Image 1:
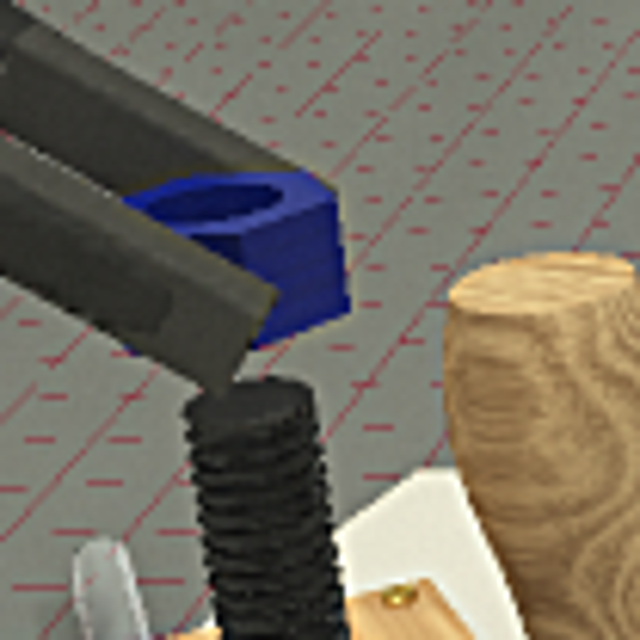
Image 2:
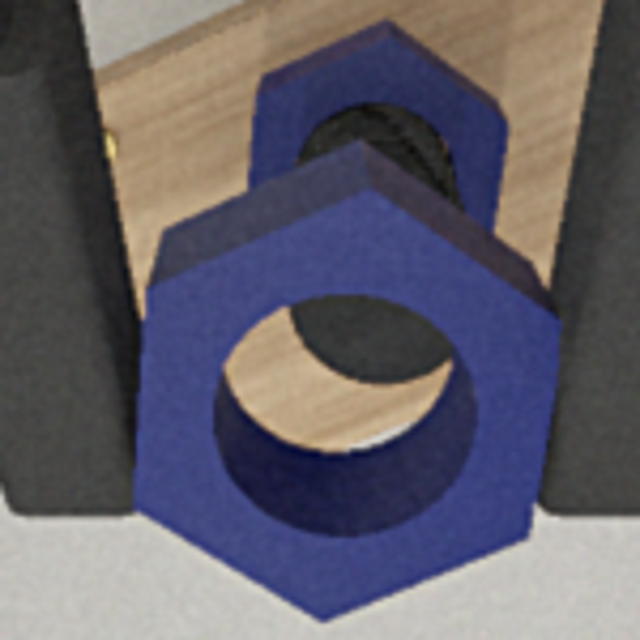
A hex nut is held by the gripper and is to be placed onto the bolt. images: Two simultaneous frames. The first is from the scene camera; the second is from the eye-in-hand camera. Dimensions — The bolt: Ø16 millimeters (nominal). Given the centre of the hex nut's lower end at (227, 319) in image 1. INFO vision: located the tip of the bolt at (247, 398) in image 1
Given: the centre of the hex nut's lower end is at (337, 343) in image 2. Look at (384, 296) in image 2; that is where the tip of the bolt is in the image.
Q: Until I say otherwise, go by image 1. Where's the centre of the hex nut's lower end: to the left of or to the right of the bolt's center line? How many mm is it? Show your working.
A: Leading end at (227, 319), bolt at (247, 398)
Gap along the axis ≈ 10.9 mm
Pushed straight on, it lands at (241, 409)
Its miss has a component of 7.7 px to the left
Scale that way ≈ 8.73 px/mm
Offset = 7.7 / 8.73 = 0.9 mm
So: Left, 0.9 mm
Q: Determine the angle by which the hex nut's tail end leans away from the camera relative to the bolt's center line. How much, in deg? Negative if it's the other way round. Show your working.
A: If it were straight, the hex nut would be seen about 72° from end-on
It's seen about 74° from end-on
Its tail end leans 74 - 72 = 2° further from the camera, so its leading end points nearer to the camera
So: 2
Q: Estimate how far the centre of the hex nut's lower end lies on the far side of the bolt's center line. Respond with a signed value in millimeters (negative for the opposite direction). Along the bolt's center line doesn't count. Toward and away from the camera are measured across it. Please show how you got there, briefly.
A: Image 1: leading end at (227, 319), bolt at (247, 398)
Image 2: leading end at (337, 343), bolt at (384, 296)
Let g be the gap along the axis, d the offset away from image 1's camera, and s the offset to the right in image 1
s ≈ -0.9 mm
In image 1 it looks 9.2 mm out along the axis: 0.95 g + 0.32 d = 9.2
In image 2 it looks -3.6 mm across the axis (right is positive): 0.99 d + 0.15 s = -3.6
Solving: g = 10.9 mm, d = -3.5 mm
So: -3.5
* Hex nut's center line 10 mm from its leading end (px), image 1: (216, 234)
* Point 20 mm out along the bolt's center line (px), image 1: (222, 233)
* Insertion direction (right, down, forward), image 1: [0.14, 0.97, 0.19]
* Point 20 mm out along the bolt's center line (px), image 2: (393, 390)
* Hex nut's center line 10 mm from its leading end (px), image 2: (343, 397)
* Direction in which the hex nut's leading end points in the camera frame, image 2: [-0.04, -0.37, 0.93]
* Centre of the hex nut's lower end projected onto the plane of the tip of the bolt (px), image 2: (338, 296)
